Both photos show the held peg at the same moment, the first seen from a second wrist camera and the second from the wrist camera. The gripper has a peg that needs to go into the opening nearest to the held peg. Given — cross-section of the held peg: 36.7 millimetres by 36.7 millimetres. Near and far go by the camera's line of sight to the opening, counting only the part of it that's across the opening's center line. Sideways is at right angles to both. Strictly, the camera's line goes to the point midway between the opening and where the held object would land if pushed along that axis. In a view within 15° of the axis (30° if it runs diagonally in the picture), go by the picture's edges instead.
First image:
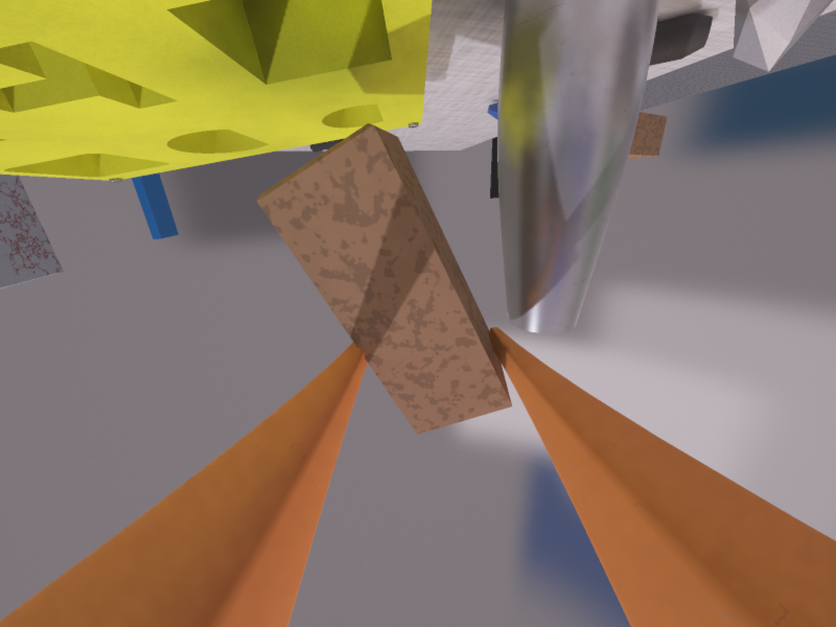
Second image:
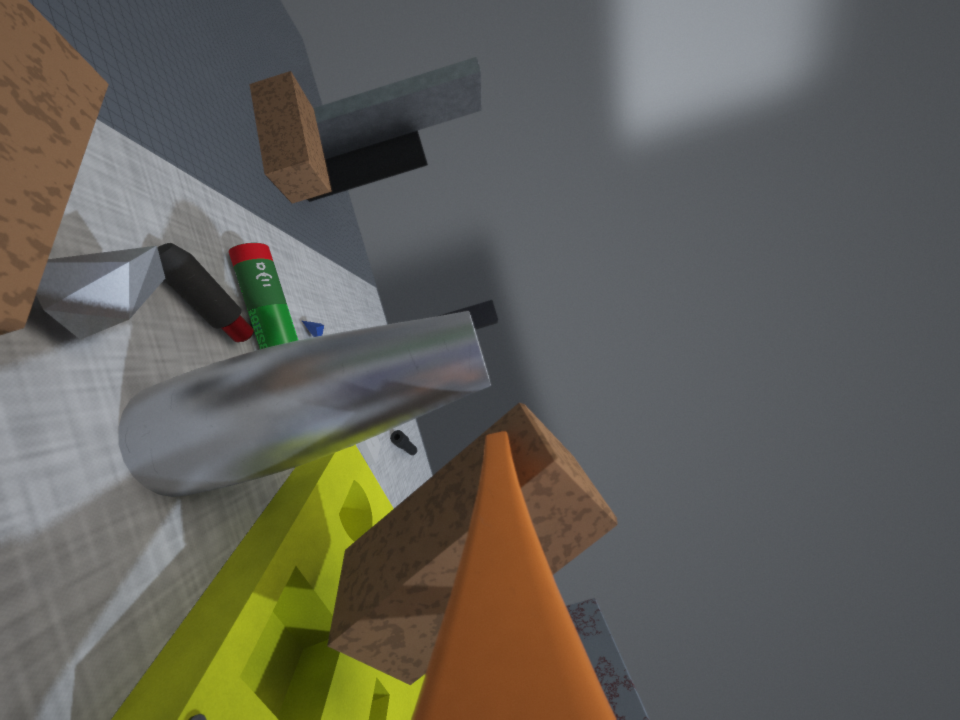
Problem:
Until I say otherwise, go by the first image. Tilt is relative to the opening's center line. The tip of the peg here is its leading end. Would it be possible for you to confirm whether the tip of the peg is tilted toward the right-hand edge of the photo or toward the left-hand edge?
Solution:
It is tilted toward the left-hand edge.

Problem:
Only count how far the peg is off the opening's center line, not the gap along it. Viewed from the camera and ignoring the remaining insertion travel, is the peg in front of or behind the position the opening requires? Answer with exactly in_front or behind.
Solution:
behind

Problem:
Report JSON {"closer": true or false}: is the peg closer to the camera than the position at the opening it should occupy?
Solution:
{"closer": false}

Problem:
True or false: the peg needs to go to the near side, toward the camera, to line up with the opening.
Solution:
True
